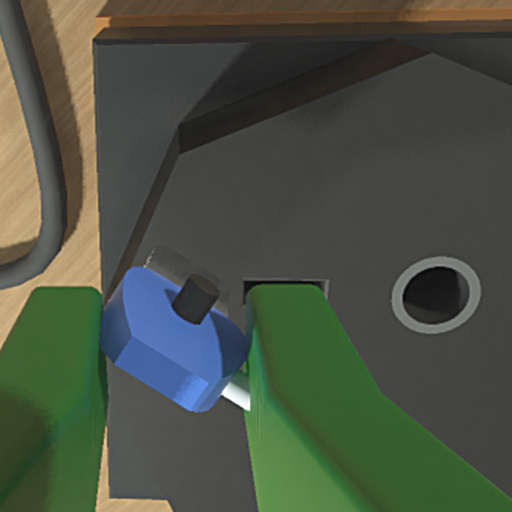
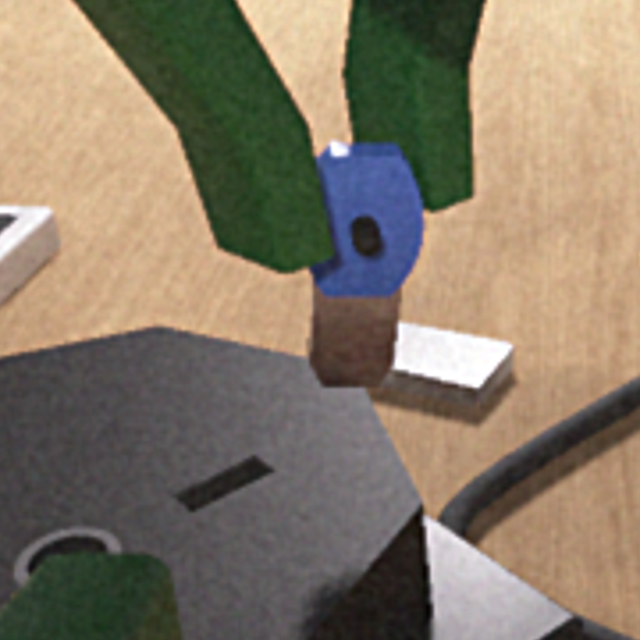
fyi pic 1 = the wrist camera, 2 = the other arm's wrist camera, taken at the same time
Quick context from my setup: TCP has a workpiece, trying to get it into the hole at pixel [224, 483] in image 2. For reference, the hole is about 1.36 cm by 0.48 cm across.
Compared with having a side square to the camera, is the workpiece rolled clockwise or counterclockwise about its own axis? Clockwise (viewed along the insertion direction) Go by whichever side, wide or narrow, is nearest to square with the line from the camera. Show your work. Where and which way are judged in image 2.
Across its tip, its midline runs from [322, 384] to [376, 383]
Square to the camera, that would run from [322, 382] to [376, 386]
So it's rolled about 8° counterclockwise
Answer: counterclockwise
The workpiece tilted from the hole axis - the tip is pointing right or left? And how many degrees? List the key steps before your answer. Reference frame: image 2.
Tip at [349, 384]
30 mm back along its center line: [362, 192]
If it were straight, that would be at [325, 187]
The difference has a component of 35.7 px right
At about 7.74 px/mm, that's 35.7 / 7.74 = 4.6 mm
Its rear end leans asin(4.6 / 30) = 9° that way, so its tip points left
Answer: 9 degrees left
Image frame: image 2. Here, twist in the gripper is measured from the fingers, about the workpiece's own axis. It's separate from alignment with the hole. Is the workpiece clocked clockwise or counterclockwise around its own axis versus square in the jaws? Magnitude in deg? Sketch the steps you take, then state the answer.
Across its tip, its midline runs from [322, 384] to [376, 383]
Square in the fingers, that would run from [328, 392] to [370, 375]
So it's rolled about 32° clockwise
Answer: 32 degrees clockwise
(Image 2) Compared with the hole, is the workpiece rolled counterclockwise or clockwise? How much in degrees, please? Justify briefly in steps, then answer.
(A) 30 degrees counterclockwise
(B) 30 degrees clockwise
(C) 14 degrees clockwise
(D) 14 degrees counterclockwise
Across its tip, its midline runs from [322, 384] to [376, 383]
Matched to the hole, that would run from [327, 392] to [371, 376]
So it's rolled about 30° clockwise
Answer: B
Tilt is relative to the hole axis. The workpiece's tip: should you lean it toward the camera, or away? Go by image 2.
toward
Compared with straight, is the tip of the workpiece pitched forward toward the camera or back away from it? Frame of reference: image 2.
The tip is pitched back away from the camera.
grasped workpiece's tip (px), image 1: [189, 267]
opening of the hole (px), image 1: [283, 294]
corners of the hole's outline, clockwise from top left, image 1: [244, 281], [325, 281], [323, 307], [242, 306]
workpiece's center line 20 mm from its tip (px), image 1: [176, 315]
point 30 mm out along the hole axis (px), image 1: [318, 398]
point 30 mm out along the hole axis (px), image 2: [188, 303]
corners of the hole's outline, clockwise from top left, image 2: [175, 496], [254, 457], [271, 470], [192, 510]
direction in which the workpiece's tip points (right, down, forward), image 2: [-0.12, 0.81, 0.58]
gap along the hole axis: 14.8 mm
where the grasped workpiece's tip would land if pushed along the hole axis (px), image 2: [360, 468]
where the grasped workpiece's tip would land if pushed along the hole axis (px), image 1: [187, 230]
